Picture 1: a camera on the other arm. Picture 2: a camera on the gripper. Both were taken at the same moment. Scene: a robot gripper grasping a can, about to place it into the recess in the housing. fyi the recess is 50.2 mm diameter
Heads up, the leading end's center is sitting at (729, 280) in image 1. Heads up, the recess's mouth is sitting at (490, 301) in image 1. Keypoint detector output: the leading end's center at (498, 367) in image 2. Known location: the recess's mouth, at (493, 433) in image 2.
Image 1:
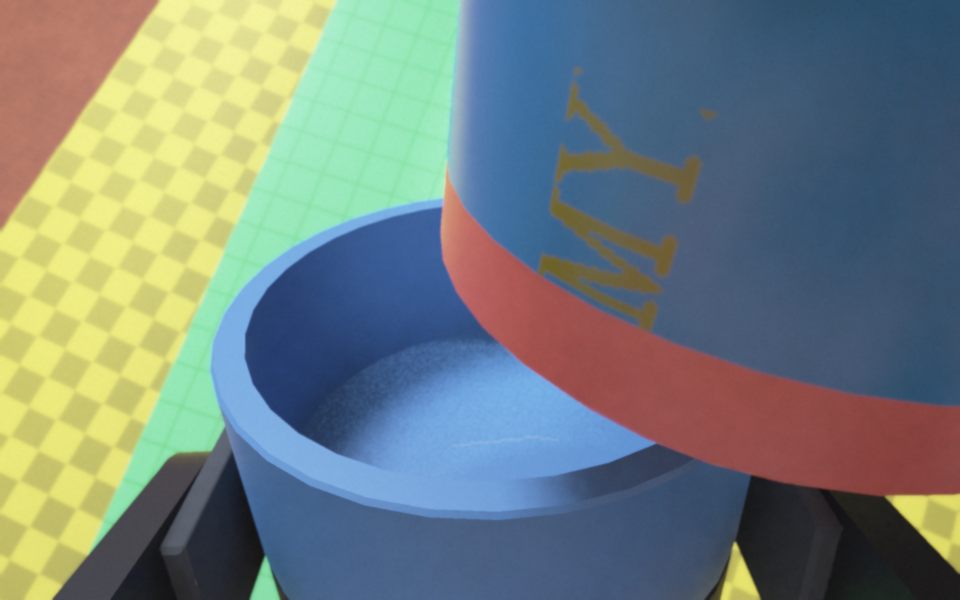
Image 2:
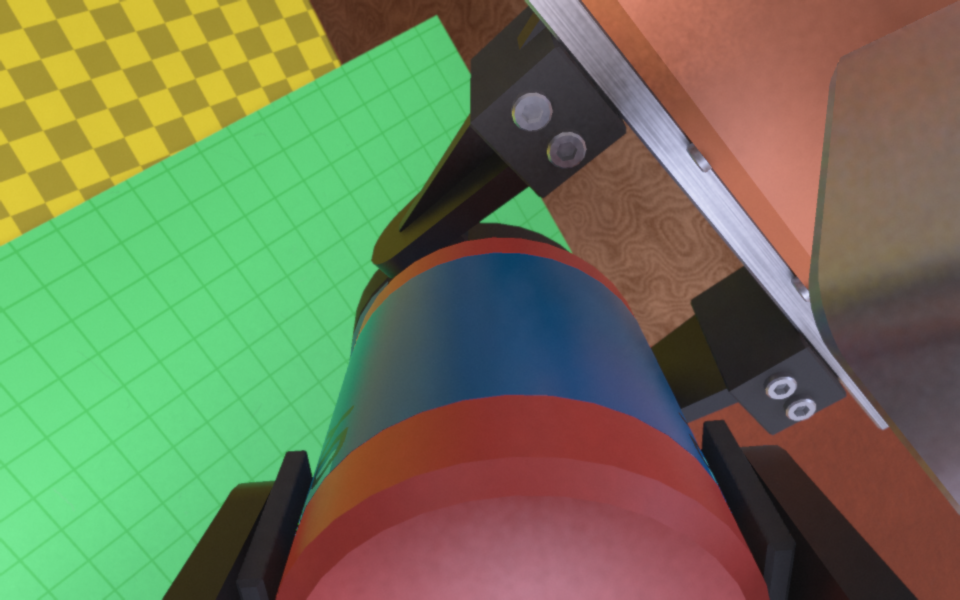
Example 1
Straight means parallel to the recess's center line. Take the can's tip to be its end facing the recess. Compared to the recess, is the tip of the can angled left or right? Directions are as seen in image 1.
Left.

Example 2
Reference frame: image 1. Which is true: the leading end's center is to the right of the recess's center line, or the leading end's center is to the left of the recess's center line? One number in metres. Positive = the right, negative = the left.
0.0208

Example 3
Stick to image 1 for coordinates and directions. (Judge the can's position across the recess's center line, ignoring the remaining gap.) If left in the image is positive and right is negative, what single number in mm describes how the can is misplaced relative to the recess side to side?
-20.8 mm

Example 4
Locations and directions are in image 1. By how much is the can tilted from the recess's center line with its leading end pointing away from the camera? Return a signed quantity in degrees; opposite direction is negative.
1

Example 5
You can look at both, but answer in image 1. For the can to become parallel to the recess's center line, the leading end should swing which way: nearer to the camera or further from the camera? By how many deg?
Nearer, 1 degree

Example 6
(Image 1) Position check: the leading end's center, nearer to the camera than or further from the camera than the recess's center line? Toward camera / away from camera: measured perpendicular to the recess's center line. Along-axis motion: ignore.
Nearer

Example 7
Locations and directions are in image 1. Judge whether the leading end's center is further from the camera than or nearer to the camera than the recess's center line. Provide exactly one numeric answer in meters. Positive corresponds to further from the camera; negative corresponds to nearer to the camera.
-0.0128

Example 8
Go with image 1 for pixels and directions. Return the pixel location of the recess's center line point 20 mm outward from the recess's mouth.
(483, 113)

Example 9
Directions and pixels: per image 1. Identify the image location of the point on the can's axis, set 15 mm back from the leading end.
(800, 85)

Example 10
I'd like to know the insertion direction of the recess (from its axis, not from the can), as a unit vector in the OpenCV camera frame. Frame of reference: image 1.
[0.04, 0.84, 0.53]

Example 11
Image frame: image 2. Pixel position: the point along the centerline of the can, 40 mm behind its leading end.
(513, 563)

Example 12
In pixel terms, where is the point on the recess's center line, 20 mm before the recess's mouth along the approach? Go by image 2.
(505, 517)

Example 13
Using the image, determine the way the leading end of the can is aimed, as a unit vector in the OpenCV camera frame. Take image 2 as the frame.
[-0.01, -0.42, 0.91]

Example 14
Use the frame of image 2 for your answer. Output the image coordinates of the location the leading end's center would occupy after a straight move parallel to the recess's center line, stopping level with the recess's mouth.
(491, 327)

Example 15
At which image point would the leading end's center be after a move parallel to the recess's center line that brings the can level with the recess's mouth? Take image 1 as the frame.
(708, 394)
